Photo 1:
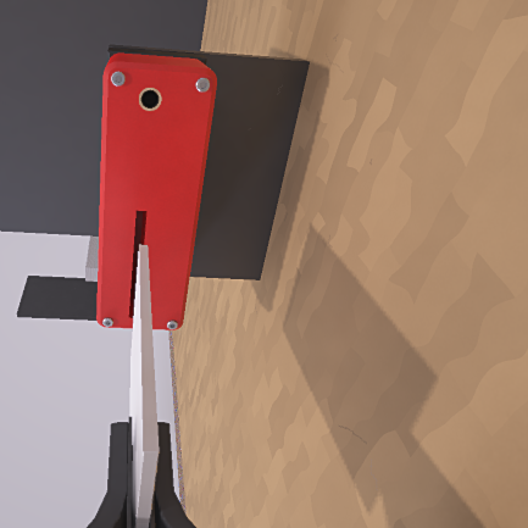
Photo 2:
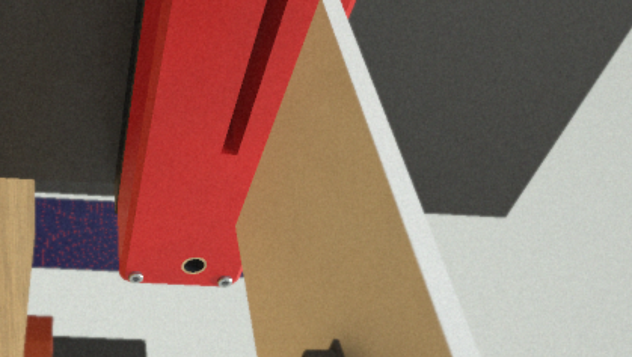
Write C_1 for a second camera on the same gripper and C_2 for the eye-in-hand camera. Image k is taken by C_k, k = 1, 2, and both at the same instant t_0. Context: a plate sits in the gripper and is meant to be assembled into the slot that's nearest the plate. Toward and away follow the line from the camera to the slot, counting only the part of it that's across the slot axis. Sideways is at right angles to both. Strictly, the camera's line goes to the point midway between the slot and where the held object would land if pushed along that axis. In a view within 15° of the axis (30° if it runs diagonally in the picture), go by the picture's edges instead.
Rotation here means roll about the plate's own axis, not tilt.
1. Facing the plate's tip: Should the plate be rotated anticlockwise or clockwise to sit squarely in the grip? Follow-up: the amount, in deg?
4° clockwise
